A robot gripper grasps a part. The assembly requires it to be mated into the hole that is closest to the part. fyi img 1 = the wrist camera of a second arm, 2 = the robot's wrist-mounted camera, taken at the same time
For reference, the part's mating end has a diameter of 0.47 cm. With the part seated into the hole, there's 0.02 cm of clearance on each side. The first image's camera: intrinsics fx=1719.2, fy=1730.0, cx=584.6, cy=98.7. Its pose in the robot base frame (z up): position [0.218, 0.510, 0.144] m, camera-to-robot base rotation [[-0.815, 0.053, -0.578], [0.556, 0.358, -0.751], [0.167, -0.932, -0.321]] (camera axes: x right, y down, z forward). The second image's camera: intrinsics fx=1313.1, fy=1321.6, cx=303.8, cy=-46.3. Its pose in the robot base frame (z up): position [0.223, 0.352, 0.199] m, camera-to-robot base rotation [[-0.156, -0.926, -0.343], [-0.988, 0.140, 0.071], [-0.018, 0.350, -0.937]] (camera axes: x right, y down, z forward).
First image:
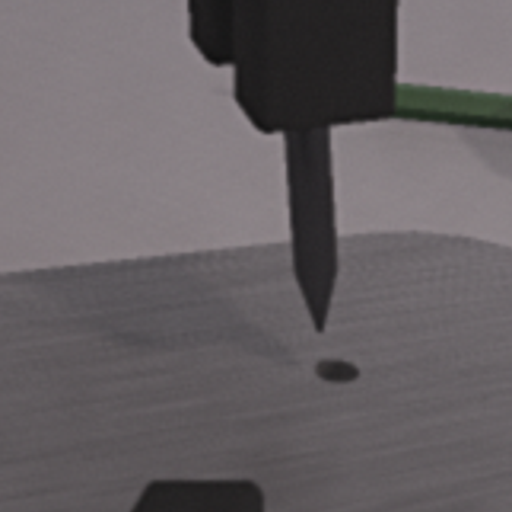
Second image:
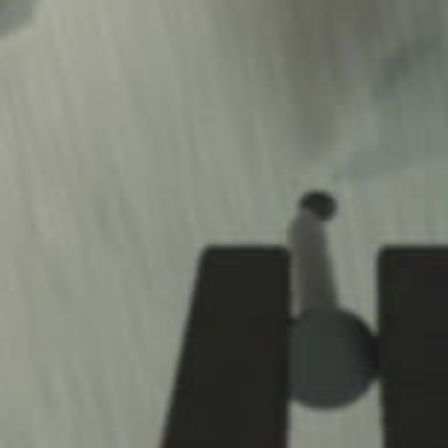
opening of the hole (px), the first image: (336, 370)
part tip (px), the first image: (320, 331)
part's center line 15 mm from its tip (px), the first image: (311, 197)
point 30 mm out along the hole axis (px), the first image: (371, 109)
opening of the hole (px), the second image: (317, 207)
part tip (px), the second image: (302, 210)
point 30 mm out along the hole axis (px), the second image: (315, 356)
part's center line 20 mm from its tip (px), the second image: (314, 282)
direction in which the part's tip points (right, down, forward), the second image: [-0.06, -0.20, 0.98]
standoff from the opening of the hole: 6 mm
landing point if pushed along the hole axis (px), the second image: (303, 185)
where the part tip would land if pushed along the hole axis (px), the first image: (313, 381)

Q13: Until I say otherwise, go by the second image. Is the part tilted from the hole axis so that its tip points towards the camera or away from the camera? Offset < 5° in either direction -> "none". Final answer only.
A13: away

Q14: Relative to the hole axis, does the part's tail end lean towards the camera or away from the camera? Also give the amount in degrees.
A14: towards, 9°

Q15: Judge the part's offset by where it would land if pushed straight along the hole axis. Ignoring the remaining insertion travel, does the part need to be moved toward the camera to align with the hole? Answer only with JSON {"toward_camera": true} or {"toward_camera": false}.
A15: {"toward_camera": false}

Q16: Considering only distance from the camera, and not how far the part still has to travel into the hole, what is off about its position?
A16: It is too close to the camera

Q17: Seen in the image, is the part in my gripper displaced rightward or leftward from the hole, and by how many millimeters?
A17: Leftward, 2 mm

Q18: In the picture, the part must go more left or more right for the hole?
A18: More right

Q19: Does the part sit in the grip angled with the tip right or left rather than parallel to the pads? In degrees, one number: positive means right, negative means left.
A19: -5

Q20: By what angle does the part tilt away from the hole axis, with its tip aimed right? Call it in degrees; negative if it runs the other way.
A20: -4

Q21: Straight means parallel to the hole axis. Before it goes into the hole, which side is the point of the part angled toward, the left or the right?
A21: It's angled toward the left.

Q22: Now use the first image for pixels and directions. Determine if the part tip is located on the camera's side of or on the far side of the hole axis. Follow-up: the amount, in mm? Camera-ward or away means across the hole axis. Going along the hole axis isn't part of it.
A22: camera's side, 3 mm

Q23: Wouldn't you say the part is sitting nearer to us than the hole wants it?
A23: Yes
